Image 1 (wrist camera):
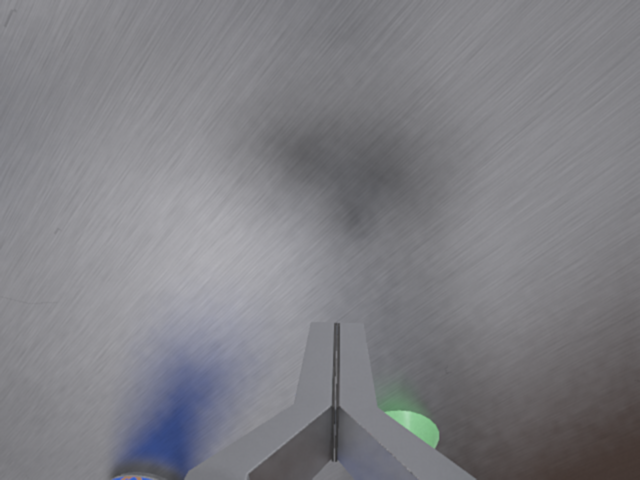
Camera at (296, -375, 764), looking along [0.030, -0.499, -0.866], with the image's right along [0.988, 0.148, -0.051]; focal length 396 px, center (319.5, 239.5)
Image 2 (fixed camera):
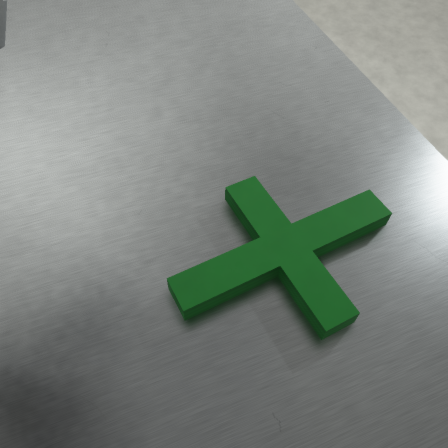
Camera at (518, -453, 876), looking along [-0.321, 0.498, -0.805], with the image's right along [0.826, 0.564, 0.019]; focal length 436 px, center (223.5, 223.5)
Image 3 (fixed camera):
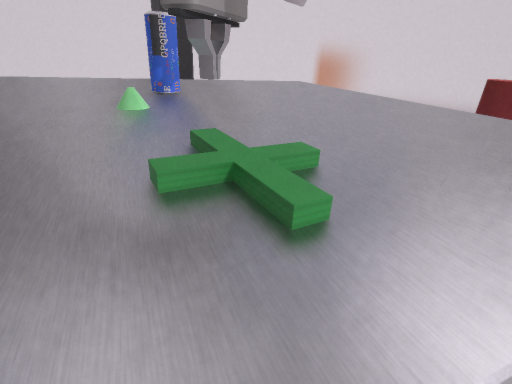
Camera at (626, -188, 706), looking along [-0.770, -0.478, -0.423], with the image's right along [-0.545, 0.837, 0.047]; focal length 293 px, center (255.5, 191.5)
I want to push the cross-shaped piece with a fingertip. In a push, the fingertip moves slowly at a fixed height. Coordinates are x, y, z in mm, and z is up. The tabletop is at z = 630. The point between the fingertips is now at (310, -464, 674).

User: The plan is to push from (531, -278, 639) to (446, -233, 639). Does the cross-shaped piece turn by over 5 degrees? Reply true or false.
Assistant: true
